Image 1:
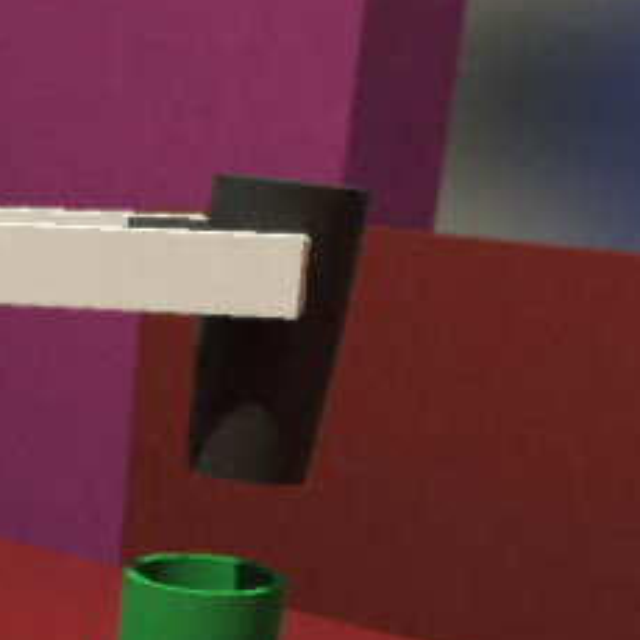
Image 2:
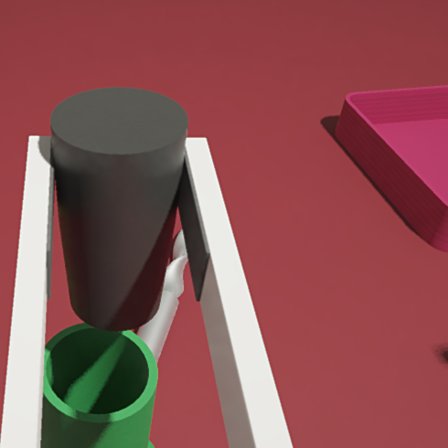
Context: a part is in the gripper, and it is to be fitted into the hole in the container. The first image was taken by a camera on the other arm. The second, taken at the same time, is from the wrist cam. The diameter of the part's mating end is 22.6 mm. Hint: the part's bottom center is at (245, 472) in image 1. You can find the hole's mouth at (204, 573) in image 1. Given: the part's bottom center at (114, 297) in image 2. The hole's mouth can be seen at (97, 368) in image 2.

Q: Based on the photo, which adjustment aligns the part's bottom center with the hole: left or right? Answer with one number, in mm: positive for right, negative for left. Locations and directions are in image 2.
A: -3
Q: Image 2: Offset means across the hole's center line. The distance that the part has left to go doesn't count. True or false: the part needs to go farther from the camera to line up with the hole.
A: False
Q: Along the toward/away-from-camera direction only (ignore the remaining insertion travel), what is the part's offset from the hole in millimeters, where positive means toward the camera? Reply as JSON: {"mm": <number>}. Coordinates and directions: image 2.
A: {"mm": -5}
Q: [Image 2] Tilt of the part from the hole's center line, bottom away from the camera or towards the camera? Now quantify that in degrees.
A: towards, 3 degrees
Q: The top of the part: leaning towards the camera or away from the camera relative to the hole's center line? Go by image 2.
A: away
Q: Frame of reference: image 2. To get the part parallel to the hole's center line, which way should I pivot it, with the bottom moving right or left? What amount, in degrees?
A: left, 2 degrees
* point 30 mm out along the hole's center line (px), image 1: (223, 388)
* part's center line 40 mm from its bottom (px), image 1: (288, 205)
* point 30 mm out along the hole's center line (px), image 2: (101, 274)
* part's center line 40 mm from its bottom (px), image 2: (118, 134)
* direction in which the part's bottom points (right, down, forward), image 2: [0.03, 0.81, 0.58]
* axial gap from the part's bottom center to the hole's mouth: 18 mm
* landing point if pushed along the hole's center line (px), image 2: (111, 349)
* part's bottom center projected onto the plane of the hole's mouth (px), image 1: (233, 581)
